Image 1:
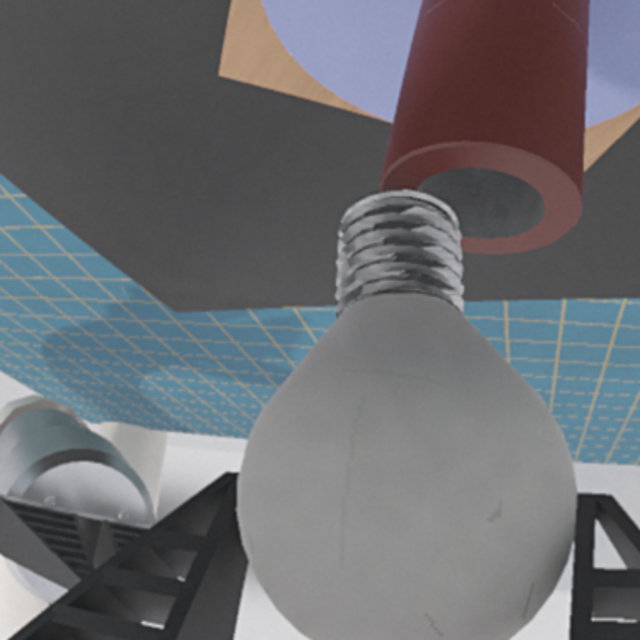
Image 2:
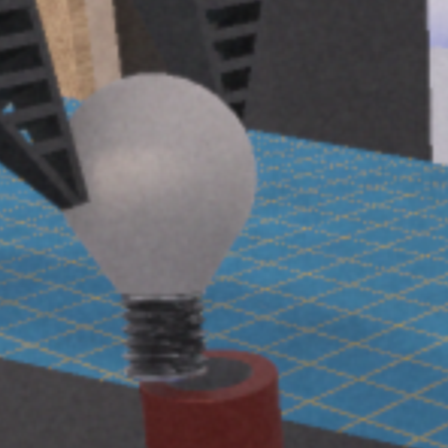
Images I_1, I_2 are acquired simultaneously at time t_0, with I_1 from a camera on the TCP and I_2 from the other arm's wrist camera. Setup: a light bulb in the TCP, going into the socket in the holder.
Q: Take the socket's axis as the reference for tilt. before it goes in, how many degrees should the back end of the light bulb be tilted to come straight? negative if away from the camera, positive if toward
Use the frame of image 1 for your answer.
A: -8°

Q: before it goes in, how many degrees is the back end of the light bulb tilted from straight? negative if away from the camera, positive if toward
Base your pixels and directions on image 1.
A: +8°
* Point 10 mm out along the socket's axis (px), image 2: [204, 328]
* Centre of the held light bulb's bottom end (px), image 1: [399, 224]
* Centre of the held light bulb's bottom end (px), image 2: [166, 374]

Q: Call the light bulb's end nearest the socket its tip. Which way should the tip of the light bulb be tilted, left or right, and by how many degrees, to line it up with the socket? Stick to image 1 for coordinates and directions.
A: Right, 8 degrees
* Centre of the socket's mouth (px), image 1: [479, 205]
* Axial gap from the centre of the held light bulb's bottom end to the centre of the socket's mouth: 3.5 mm

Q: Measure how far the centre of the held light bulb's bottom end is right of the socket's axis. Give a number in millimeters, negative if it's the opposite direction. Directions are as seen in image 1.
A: -10.7

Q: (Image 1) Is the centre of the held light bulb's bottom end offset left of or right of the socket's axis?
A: Left
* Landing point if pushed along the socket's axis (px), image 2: [168, 390]
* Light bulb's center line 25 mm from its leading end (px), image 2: [160, 249]
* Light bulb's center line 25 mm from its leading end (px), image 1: [402, 388]
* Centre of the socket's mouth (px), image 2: [208, 373]
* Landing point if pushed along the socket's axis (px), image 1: [403, 203]

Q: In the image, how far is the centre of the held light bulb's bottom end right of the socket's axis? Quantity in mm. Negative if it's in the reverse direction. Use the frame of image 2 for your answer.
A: -8.4

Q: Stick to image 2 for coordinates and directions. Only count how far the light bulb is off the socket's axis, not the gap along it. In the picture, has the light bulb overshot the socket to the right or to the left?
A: It has overshot to the left.
